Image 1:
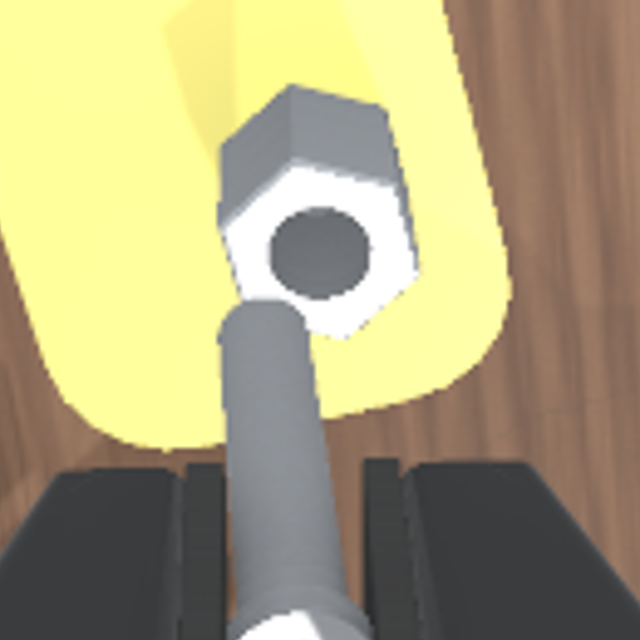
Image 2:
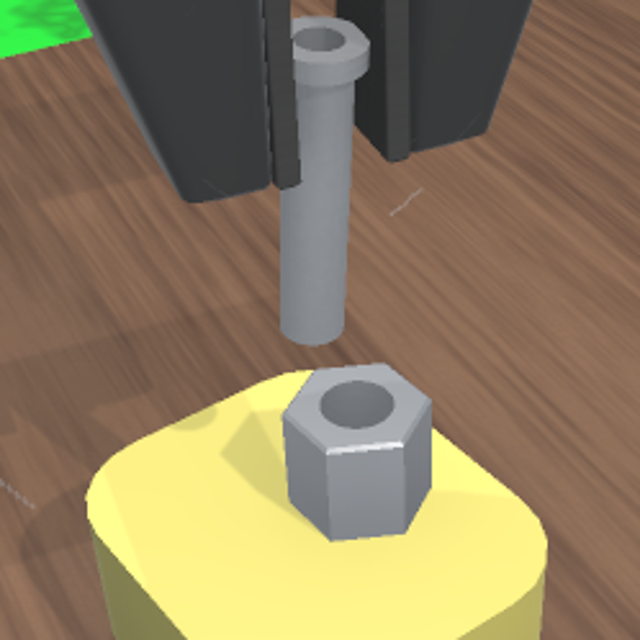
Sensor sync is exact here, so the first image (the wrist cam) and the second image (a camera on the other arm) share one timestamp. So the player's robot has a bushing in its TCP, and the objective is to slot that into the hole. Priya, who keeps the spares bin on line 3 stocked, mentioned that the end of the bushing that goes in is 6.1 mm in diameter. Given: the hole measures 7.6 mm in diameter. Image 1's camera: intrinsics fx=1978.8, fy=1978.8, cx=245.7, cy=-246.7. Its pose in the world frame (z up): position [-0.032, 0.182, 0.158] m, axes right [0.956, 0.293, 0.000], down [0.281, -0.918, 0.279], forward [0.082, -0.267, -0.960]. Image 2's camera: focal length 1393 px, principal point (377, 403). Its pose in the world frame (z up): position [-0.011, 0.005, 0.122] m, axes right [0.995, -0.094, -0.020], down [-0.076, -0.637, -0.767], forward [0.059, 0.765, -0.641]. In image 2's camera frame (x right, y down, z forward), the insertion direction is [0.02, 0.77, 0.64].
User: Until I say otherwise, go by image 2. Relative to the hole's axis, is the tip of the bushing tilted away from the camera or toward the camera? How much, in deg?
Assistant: away, 1.6°
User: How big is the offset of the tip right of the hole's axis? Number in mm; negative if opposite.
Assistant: -4.1
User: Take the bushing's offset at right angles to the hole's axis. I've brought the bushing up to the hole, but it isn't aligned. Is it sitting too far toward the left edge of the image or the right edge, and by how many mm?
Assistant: The left edge, 4.1 mm
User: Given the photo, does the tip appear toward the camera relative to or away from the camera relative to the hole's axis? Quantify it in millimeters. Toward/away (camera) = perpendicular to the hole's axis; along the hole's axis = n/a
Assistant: toward, 1.1 mm
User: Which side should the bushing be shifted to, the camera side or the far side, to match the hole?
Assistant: The far side, 1.1 mm.
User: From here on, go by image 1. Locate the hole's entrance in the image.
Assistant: (320, 253)
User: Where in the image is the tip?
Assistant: (263, 336)
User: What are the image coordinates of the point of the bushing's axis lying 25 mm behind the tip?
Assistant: (293, 611)
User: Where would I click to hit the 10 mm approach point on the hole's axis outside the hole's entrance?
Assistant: (325, 331)
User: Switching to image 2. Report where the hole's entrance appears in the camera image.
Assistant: (357, 404)
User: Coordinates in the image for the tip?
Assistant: (311, 325)
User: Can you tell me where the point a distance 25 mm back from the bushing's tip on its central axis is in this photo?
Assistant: (318, 89)
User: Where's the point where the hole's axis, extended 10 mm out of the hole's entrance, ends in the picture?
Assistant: (353, 325)
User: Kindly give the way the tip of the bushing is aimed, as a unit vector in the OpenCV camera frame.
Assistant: [-0.05, 0.75, 0.66]
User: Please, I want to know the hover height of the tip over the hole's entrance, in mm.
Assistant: 11.0 mm
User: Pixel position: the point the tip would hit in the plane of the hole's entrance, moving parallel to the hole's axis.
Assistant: (317, 413)
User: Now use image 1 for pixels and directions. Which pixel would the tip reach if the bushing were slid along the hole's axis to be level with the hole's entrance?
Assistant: (262, 250)
